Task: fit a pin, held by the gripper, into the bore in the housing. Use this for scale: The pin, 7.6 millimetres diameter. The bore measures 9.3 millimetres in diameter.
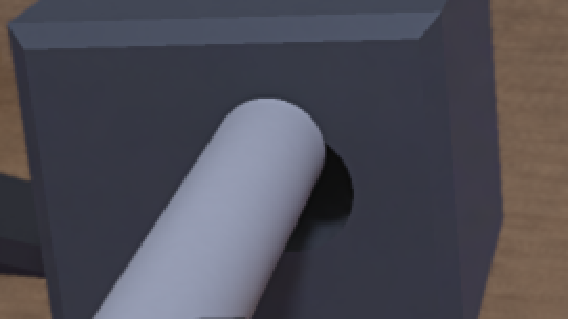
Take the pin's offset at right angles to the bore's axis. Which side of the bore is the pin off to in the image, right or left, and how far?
Left, 1.0 mm

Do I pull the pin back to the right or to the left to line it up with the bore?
right

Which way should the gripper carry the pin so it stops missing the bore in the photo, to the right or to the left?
It should carry it to the right.

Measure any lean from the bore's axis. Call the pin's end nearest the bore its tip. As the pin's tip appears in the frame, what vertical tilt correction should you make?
Tip tilted down

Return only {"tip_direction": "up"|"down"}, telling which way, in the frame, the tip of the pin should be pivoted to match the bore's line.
{"tip_direction": "down"}

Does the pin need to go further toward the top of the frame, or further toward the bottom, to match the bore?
Further toward the bottom
